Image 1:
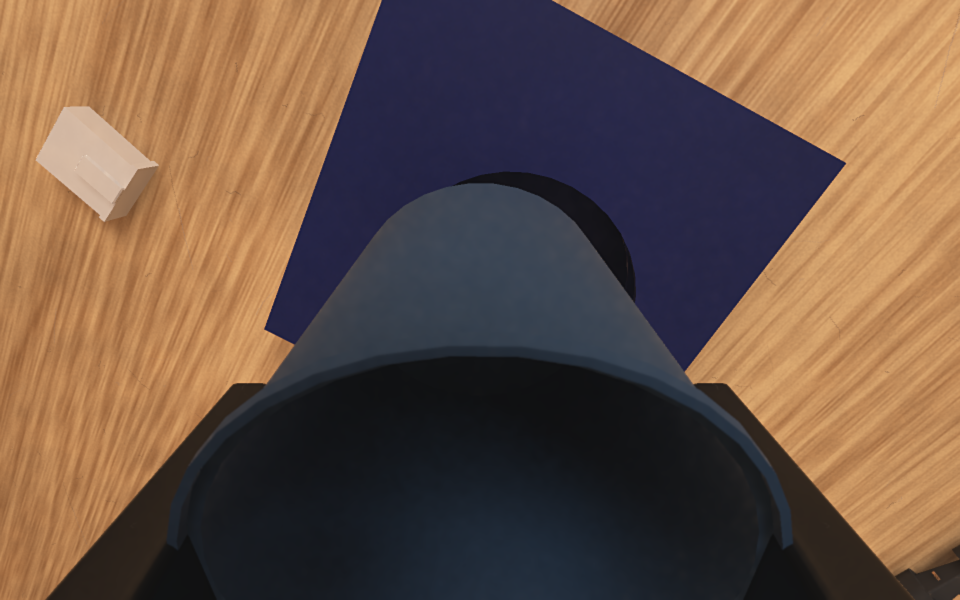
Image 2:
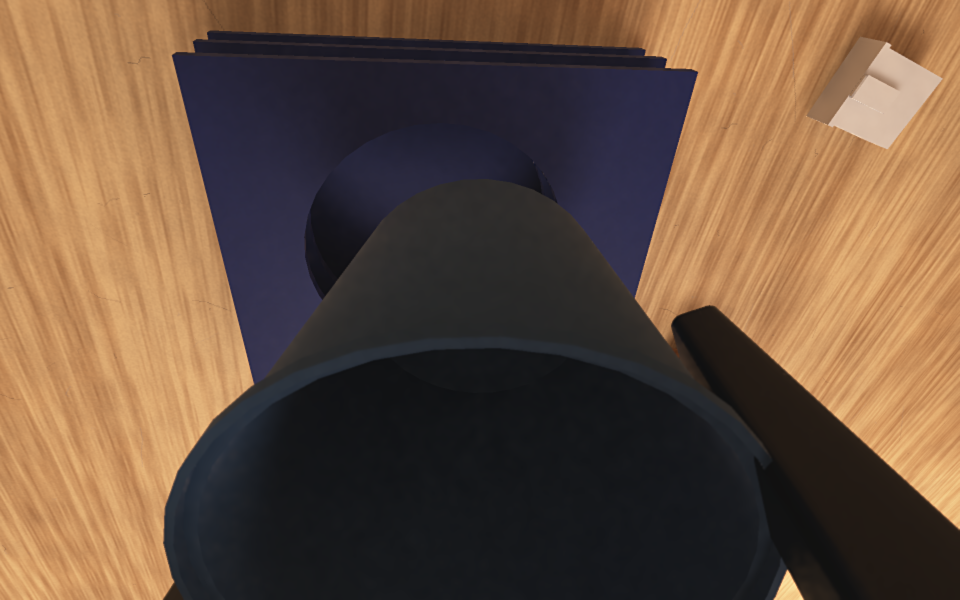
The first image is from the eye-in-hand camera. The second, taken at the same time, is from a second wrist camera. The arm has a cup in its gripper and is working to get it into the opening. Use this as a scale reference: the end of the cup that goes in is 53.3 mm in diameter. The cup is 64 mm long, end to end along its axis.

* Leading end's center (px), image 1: (479, 302)
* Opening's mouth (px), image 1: (509, 296)
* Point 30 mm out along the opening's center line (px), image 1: (498, 349)
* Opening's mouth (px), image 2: (438, 252)
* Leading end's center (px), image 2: (479, 298)
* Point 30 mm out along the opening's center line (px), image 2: (456, 329)
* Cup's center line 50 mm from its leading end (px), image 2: (478, 483)
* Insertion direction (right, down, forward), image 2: [-0.18, -0.57, 0.80]
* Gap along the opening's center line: 1.7 cm
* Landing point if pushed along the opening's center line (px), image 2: (466, 258)
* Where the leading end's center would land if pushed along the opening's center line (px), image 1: (489, 276)
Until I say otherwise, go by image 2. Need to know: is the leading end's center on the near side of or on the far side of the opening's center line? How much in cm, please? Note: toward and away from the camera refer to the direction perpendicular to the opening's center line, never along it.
Far side, 0.4 cm
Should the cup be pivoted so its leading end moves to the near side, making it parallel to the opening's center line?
Yes
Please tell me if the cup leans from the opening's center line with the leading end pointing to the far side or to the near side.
Far side
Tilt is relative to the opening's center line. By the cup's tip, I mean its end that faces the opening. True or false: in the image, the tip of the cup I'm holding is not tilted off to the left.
True
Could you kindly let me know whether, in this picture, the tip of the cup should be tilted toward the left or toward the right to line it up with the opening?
The tip should be tilted toward the left.
